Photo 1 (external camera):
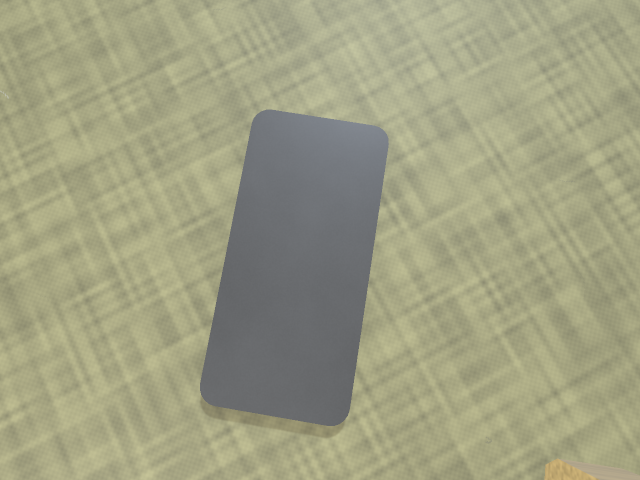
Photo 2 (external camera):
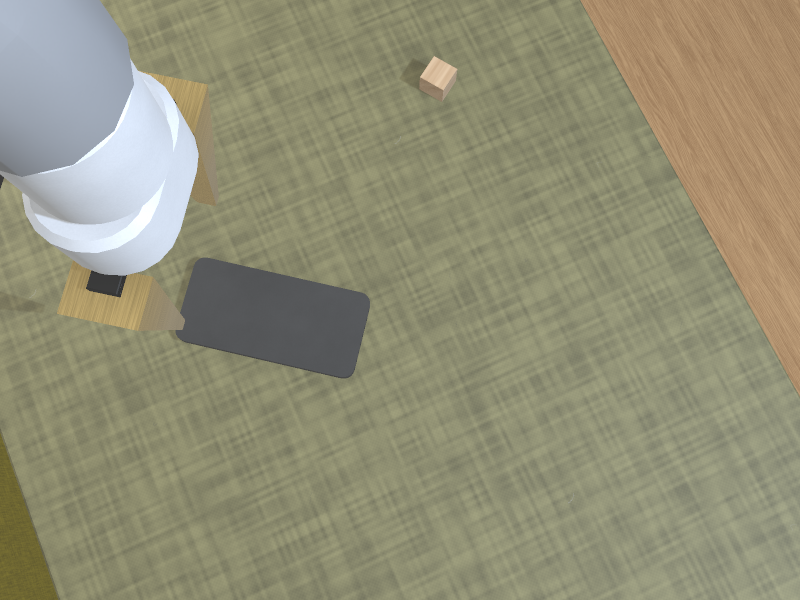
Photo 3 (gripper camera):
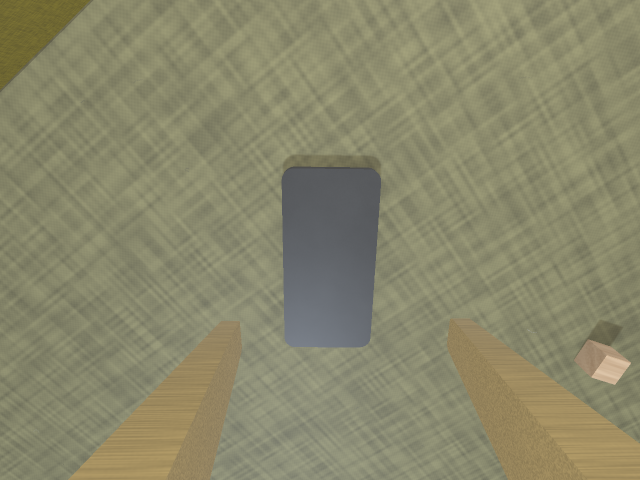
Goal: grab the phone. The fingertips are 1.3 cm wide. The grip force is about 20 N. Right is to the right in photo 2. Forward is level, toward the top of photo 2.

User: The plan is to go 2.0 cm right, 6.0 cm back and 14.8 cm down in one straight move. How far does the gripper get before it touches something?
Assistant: About 14.5 cm
